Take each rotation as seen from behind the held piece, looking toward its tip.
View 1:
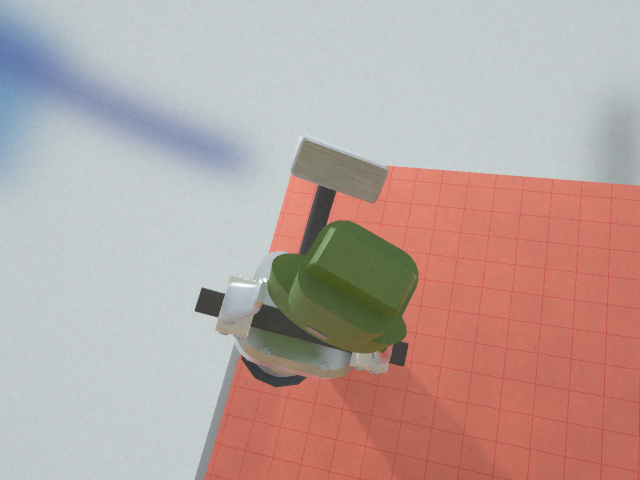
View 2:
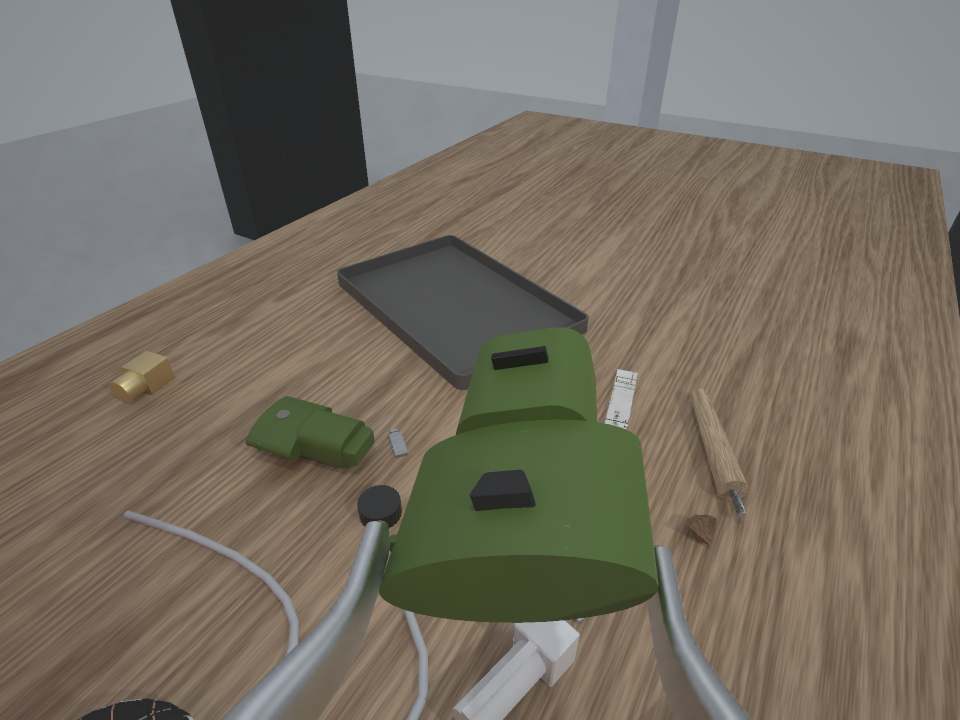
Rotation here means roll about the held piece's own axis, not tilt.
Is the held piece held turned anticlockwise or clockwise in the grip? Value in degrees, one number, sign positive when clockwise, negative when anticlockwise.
-16
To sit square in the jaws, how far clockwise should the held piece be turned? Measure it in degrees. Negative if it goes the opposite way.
16
